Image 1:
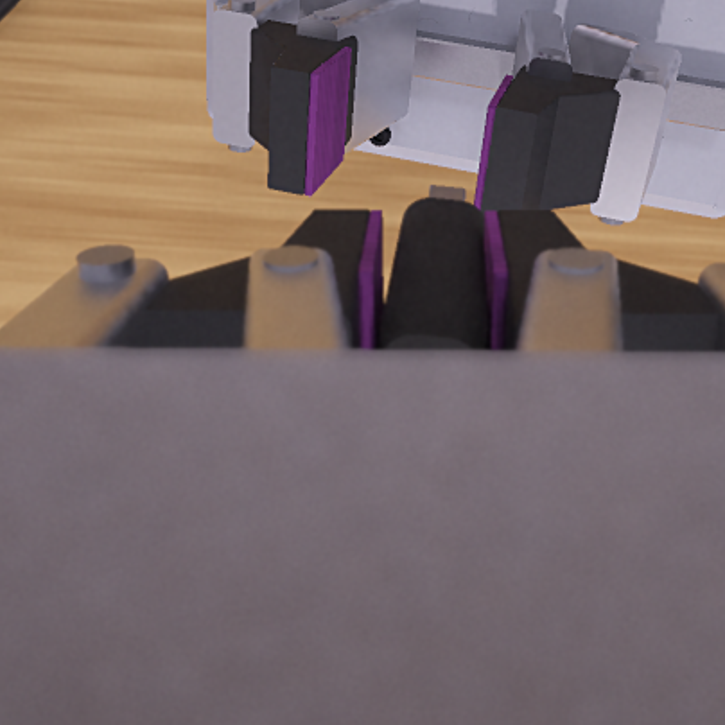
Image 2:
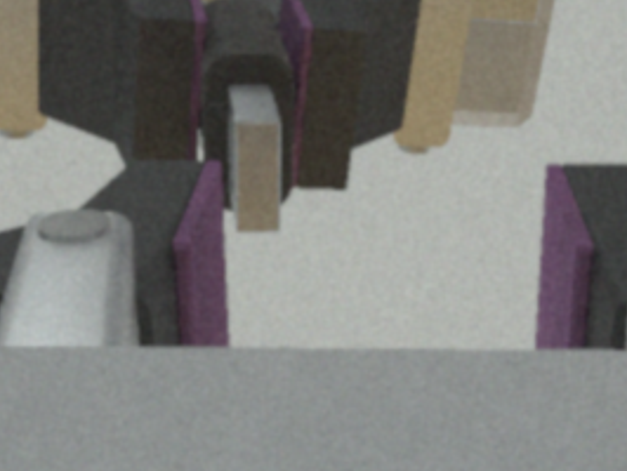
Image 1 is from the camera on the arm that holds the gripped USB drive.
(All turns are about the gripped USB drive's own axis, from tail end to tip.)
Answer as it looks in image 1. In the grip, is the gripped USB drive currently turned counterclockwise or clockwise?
Clockwise
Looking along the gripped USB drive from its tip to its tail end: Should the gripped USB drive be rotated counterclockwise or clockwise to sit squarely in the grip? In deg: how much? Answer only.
4.6 degrees clockwise
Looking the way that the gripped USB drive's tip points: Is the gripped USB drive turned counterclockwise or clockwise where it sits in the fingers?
Clockwise
